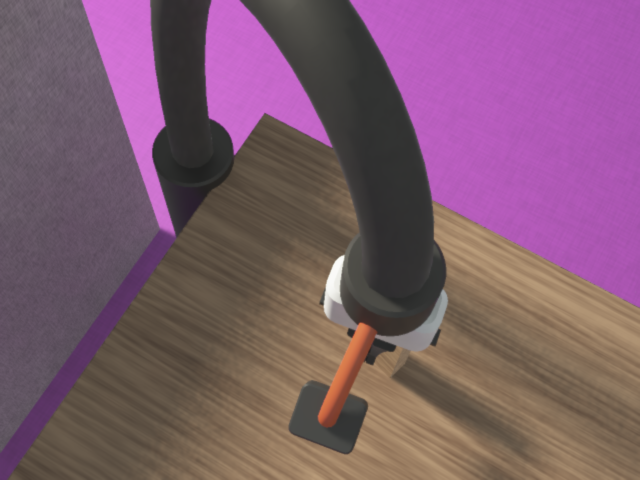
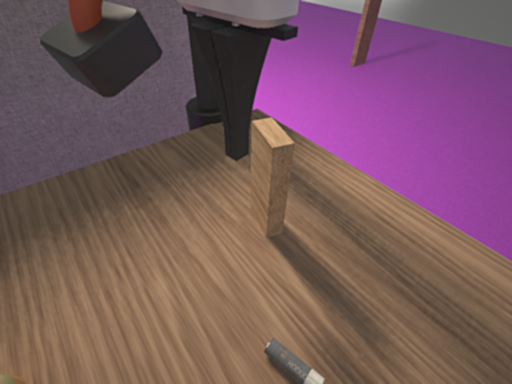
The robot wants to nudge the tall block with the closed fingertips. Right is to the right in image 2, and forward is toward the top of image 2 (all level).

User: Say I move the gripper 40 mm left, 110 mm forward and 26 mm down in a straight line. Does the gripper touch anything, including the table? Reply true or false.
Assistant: false
